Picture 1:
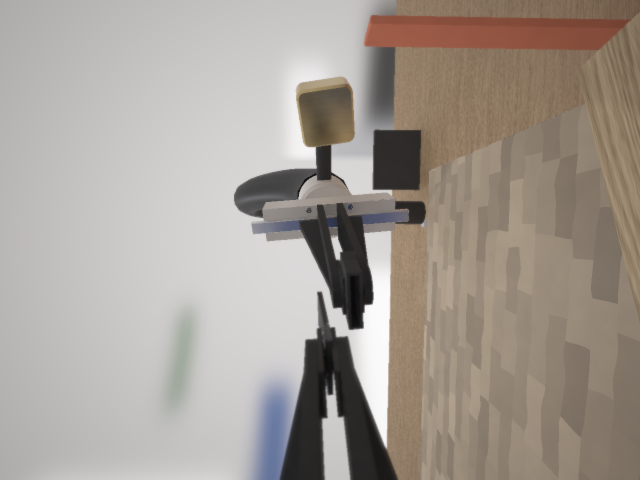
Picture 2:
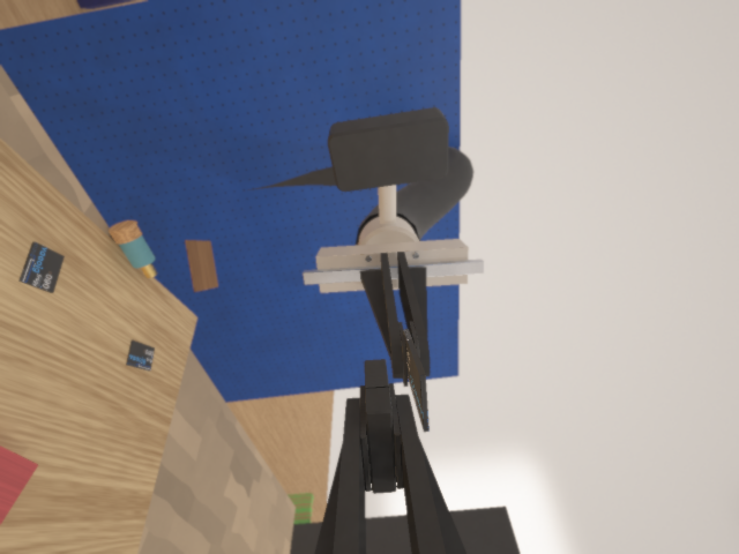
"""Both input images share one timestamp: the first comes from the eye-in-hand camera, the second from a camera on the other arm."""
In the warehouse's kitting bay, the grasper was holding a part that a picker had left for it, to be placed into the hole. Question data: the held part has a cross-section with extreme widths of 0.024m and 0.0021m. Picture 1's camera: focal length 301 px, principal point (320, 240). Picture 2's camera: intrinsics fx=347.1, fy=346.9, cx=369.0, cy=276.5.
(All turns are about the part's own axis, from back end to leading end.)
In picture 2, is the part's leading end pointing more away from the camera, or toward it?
Toward

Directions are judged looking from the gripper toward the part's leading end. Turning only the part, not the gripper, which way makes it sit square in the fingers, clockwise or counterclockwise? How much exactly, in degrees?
2.6° counterclockwise

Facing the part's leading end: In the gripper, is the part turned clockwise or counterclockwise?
Counterclockwise

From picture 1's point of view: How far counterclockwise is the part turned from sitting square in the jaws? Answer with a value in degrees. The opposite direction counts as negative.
-2.6
